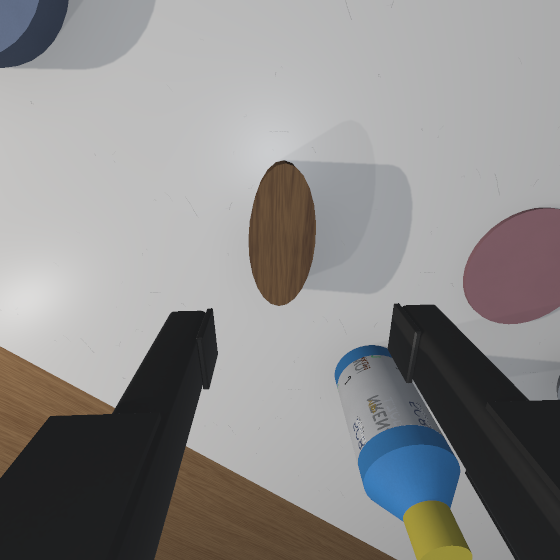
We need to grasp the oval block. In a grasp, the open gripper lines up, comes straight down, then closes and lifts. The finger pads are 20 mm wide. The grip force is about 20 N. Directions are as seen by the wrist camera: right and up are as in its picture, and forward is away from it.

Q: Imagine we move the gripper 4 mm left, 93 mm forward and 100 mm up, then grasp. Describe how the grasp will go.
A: A finger catches its edge, and pushes it aside.

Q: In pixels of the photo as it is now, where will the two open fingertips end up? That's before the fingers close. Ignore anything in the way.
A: [237, 155] and [334, 153]

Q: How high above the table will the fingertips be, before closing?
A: 18 mm

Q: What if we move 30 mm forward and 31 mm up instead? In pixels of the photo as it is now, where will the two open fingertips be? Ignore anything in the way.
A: [228, 253] and [367, 250]

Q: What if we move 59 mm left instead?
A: [54, 331] and [230, 326]
